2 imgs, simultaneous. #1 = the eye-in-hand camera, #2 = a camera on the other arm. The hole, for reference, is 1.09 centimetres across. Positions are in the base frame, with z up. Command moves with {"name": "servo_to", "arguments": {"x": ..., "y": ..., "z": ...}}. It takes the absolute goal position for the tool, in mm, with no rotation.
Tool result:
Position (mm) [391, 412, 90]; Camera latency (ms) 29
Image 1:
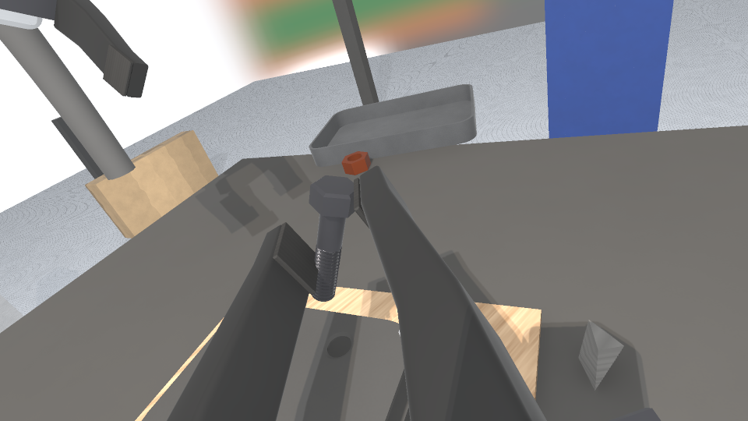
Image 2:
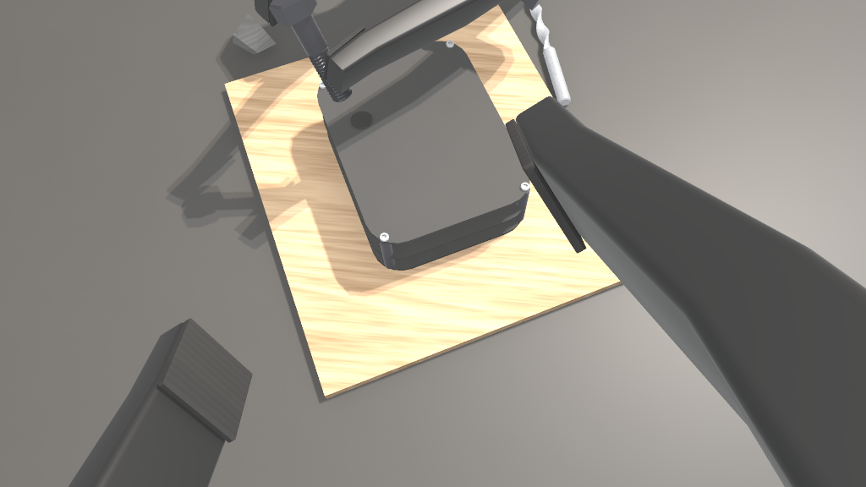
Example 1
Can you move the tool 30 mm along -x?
{"name": "servo_to", "arguments": {"x": 361, "y": 412, "z": 90}}

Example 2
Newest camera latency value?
29 ms

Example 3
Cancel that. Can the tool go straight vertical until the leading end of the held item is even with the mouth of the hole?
{"name": "servo_to", "arguments": {"x": 391, "y": 412, "z": 66}}
